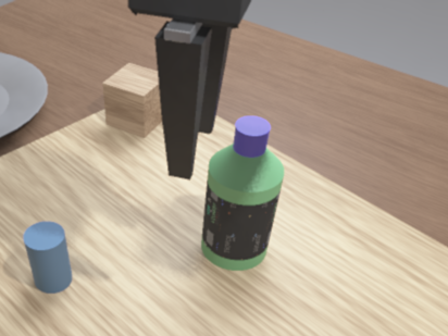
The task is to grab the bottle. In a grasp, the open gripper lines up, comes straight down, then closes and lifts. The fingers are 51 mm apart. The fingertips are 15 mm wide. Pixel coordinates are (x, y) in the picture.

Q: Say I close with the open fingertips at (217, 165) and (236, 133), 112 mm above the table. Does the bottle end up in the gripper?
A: No
